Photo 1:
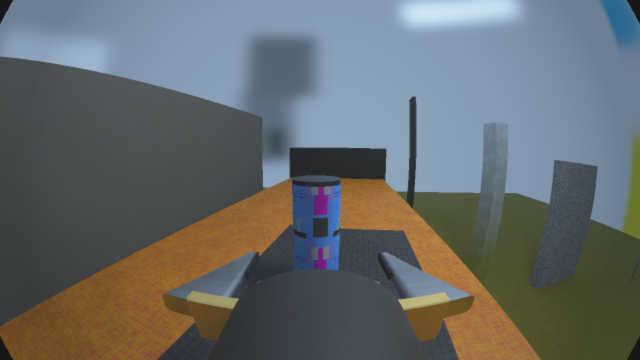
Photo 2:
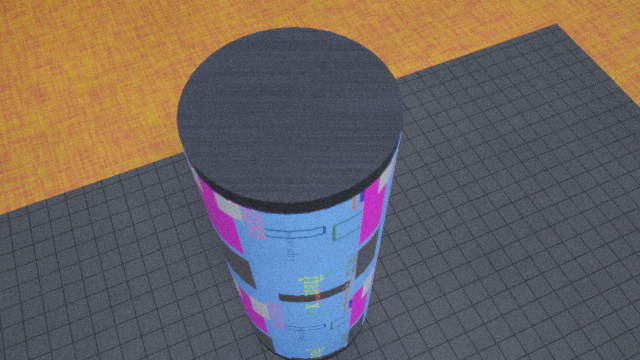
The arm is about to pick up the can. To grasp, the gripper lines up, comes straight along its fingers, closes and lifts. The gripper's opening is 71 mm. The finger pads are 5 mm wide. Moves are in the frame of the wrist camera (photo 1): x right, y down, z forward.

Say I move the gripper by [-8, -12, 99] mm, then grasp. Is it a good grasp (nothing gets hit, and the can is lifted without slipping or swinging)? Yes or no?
No

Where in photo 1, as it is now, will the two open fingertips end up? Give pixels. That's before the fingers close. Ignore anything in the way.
[276, 212] and [346, 213]
